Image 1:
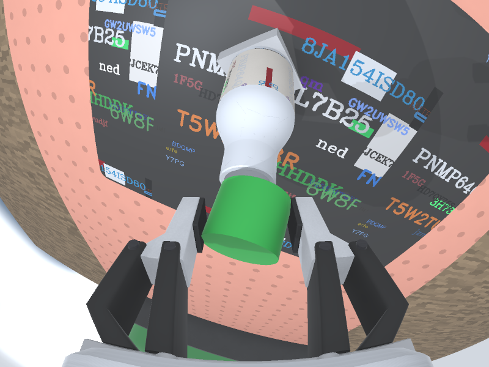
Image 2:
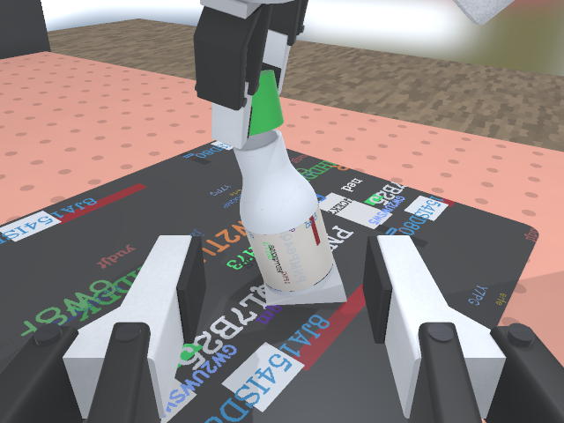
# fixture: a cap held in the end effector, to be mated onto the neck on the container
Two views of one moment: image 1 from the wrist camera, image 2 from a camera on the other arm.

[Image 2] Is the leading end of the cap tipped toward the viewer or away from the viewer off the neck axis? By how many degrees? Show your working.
If it were straight, the cap would be seen about 70° from end-on
It's seen about 79° from end-on
Its tail end leans 79 - 70 = 9° away from the viewer, so its leading end points toward the viewer
Answer: toward, 9 degrees
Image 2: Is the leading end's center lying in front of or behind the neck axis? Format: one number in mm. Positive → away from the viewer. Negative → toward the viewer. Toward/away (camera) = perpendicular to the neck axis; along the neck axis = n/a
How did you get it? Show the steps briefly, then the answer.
Image 2: leading end at x=252, y=128, neck at x=256, y=139
Image 1: leading end at x=255, y=196, neck at x=247, y=183
Let g be the gap along the axis, d the offset away from image 2's camera, and s the offset to the right in image 2
s ≈ -0.3 mm
In image 2 it looks 6.8 mm out along the axis: 0.93 g + 0.37 d = 6.8
In image 1 it looks 5.2 mm across the axis (right is positive): -0.81 d - 0.59 s = 5.2
Solving: g = 9.8 mm, d = -6.2 mm
Answer: -6.2
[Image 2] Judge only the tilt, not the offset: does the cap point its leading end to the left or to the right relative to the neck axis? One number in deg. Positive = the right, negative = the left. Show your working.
Leading end at x=252, y=128
10 mm back along its center line: x=248, y=111
If it were straight, that would be at x=247, y=112
The difference has a component of 1.5 px to the right
At about 1.74 px/mm, that's 1.5 / 1.74 = 0.9 mm
Its tail end leans asin(0.9 / 10) = 5° that way, so its leading end points to the left
Answer: -5
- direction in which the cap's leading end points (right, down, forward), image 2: [0.20, 0.91, 0.36]
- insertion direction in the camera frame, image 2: [0.26, 0.83, 0.50]
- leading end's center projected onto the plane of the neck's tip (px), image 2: x=257, y=143
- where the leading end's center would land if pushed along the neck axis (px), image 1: x=257, y=180
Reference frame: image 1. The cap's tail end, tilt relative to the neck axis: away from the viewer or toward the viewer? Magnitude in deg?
away, 1 degree
